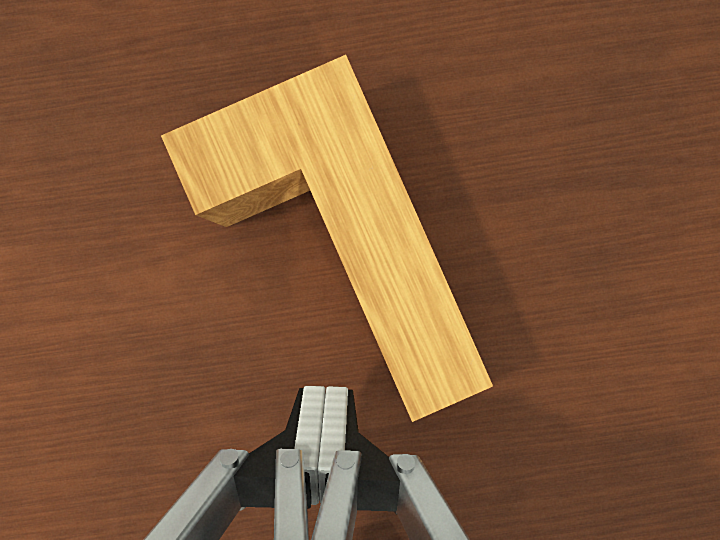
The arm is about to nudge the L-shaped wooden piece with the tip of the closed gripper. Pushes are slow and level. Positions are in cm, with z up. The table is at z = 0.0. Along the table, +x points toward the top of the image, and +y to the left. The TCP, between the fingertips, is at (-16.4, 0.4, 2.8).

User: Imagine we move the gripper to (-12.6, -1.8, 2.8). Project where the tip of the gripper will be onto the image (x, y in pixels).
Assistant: (397, 277)

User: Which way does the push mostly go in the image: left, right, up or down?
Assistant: up

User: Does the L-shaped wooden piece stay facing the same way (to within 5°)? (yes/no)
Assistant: no

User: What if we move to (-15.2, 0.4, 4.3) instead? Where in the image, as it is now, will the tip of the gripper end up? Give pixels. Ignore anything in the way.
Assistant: (322, 373)

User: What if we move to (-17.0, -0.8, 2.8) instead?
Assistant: (364, 423)

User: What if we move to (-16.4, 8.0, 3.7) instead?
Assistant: (59, 412)

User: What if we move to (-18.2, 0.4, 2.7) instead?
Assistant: (326, 461)

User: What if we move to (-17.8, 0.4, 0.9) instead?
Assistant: (330, 430)

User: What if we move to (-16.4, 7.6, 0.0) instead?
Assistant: (134, 383)
